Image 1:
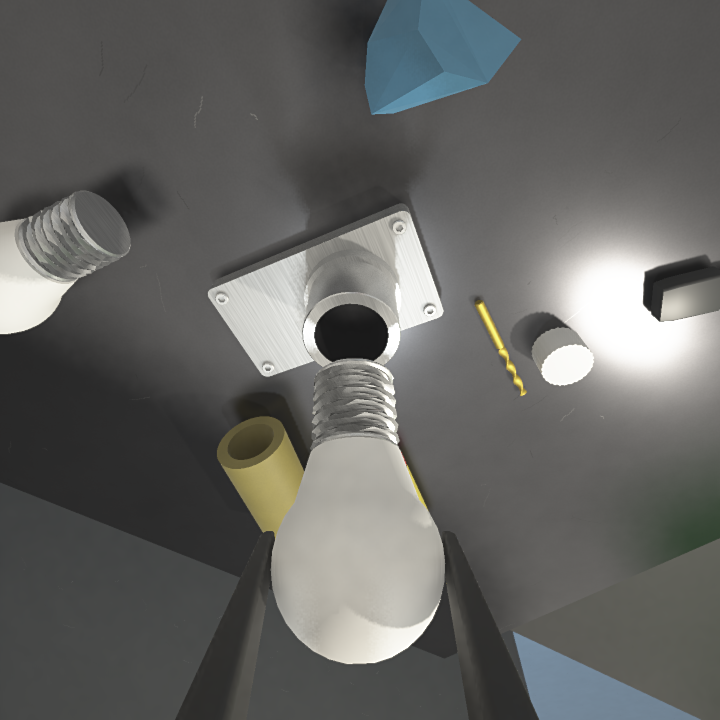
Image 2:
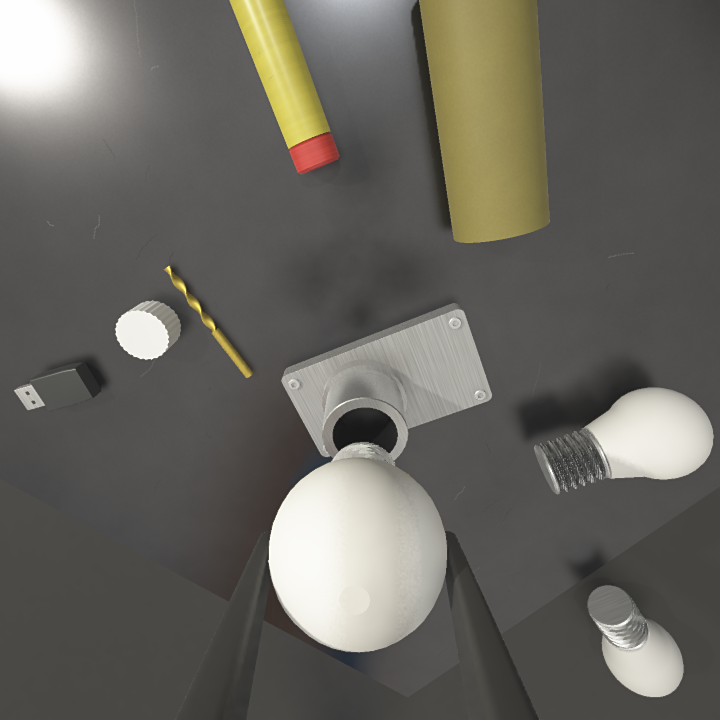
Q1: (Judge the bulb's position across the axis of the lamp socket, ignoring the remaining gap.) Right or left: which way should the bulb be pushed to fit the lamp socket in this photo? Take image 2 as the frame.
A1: It should be pushed to the right.

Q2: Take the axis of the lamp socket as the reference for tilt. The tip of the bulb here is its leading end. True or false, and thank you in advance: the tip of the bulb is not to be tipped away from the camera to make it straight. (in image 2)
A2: True
